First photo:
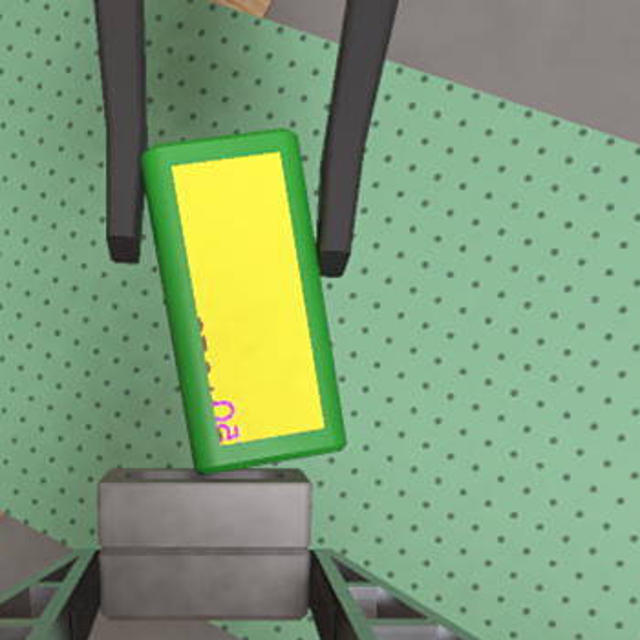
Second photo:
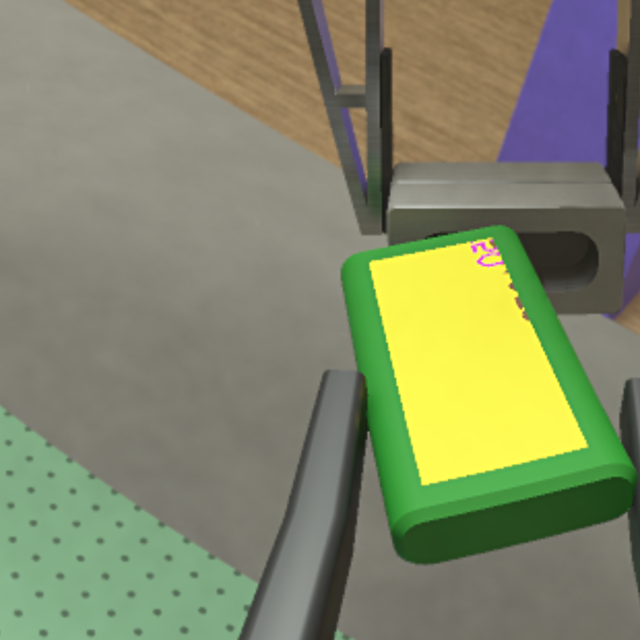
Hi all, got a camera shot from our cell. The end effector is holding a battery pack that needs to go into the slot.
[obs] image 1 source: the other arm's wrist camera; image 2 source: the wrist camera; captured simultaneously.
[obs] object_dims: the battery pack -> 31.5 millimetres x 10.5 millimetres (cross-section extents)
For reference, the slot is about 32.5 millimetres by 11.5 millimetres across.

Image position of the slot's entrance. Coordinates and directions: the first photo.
(204, 475)
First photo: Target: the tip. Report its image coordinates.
(271, 463)
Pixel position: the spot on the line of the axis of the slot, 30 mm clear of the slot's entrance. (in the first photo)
(204, 323)
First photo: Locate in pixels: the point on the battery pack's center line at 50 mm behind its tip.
(229, 213)
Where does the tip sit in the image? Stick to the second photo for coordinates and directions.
(430, 261)
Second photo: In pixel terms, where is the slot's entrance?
(507, 262)
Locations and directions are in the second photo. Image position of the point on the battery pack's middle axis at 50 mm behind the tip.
(495, 453)
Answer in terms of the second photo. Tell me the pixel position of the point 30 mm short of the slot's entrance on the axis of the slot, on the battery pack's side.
(520, 338)
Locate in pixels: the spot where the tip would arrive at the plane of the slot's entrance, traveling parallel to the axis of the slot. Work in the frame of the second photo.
(430, 255)
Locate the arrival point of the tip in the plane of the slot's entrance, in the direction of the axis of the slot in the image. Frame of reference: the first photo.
(271, 476)
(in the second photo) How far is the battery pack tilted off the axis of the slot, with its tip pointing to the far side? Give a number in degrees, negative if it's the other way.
-10
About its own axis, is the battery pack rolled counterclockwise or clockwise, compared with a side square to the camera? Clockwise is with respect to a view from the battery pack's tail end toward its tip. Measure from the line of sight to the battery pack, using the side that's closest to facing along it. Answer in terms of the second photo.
clockwise
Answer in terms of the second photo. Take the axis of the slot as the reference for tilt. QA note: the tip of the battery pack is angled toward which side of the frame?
Left
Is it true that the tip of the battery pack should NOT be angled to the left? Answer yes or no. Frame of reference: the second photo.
yes
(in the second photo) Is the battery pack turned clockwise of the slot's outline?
No.
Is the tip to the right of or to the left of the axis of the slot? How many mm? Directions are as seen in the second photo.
left, 13 mm
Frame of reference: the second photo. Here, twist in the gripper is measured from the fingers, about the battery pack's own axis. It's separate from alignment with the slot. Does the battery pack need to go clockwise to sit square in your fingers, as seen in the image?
Yes
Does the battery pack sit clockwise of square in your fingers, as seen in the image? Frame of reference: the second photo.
No
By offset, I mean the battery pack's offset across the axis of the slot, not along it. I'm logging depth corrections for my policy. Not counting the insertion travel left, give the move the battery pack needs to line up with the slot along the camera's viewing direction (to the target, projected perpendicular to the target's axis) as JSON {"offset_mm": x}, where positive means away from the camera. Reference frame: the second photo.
{"offset_mm": 2}
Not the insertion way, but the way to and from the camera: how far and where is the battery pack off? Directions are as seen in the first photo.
1 mm too close to the camera
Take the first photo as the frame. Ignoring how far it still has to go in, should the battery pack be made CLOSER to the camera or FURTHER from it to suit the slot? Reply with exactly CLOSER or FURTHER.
FURTHER
